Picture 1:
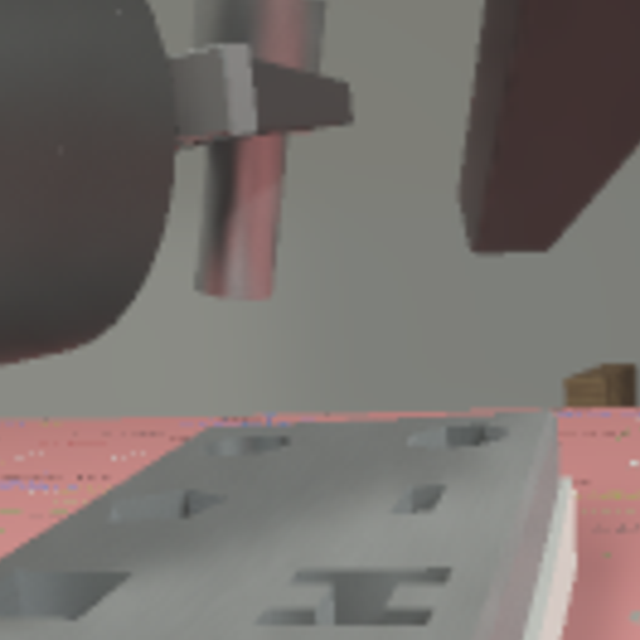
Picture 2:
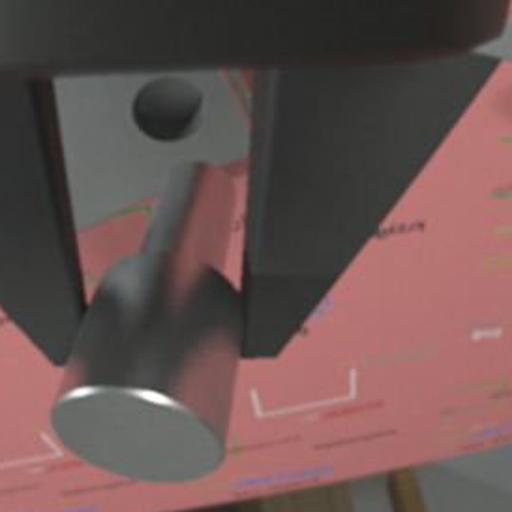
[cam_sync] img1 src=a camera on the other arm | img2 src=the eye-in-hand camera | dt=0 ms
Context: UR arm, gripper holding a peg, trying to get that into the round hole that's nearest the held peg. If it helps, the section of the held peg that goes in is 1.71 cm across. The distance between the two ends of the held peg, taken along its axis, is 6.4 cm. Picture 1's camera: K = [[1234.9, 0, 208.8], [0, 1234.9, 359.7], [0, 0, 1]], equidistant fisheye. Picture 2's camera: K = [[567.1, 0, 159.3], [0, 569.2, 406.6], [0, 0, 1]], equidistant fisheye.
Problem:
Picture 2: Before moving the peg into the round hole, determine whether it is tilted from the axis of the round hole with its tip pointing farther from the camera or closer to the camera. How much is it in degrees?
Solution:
closer, 2°
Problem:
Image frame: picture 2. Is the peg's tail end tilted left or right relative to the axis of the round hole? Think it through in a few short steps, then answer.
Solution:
Tip at (199, 193)
50 mm back along its center line: (153, 368)
If it were straight, that would be at (222, 360)
The difference has a component of 69.5 px left
At about 6.13 px/mm, that's 69.5 / 6.13 = 11.3 mm
Its tail end leans asin(11.3 / 50) = 13° that way, so its tip points right
Answer: left
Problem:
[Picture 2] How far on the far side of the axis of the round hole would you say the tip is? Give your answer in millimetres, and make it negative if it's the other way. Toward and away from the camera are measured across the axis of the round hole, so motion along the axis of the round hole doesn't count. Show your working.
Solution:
Picture 2: tip at (199, 193), round hole at (168, 110)
Picture 1: tip at (233, 291), round hole at (245, 445)
Let g be the gap along the axis, d the offset away from picture 2's camera, and s the offset to the right in picture 2
s ≈ 4.8 mm
In picture 2 it looks 19.2 mm out along the axis: 0.4 g + 0.91 d - 0.04 s = 19.2
In picture 1 it looks 33.2 mm out along the axis: 0.98 g + 0.15 d + 0.13 s = 33.2
Solving: g = 32.1 mm, d = 7.2 mm
Answer: 7.2
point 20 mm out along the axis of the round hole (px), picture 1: (235, 352)
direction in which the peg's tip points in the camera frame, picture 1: [-0.09, 0.96, 0.25]
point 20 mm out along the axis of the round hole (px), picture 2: (172, 143)
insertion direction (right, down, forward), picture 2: [-0.02, -0.80, 0.59]
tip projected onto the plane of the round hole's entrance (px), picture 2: (189, 131)
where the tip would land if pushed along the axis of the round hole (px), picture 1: (248, 437)
